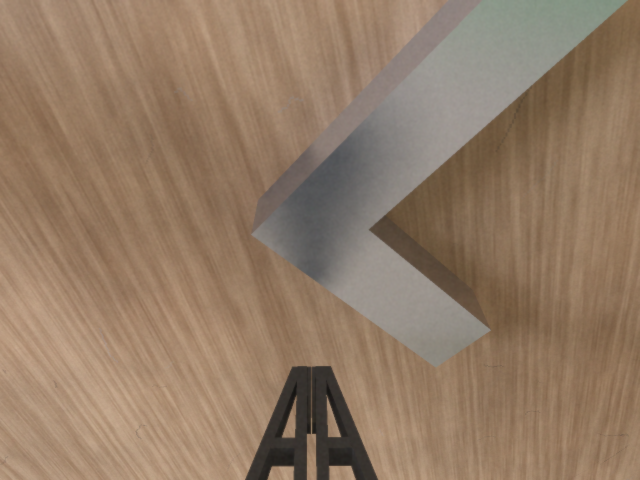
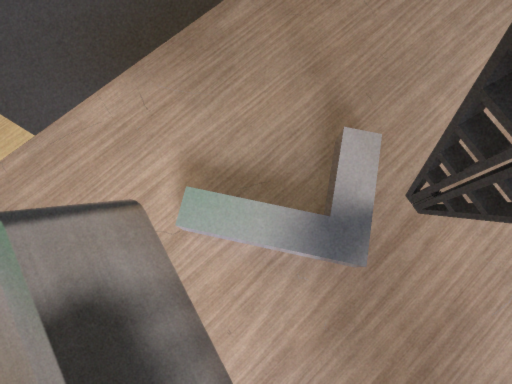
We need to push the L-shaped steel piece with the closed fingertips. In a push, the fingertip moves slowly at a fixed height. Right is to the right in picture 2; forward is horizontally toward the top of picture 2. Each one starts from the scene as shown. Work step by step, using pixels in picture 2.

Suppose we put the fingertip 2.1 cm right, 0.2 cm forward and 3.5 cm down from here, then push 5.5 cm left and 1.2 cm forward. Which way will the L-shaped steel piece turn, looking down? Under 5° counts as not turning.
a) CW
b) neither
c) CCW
Center of mass: (300, 210)
Path: (420, 211) to (339, 194)
Looking along the push, its line passes 1.7 cm right of the center of mass.
Pushing on the right turns it counterclockwise.
Answer: c

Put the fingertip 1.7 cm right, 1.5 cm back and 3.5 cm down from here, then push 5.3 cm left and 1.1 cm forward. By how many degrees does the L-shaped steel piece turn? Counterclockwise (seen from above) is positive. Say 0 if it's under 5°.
Center of mass: (300, 210)
Path: (417, 235) to (337, 218)
The line of the push goes through the center of mass.
That leaves almost no lever to turn it.
Answer: 0
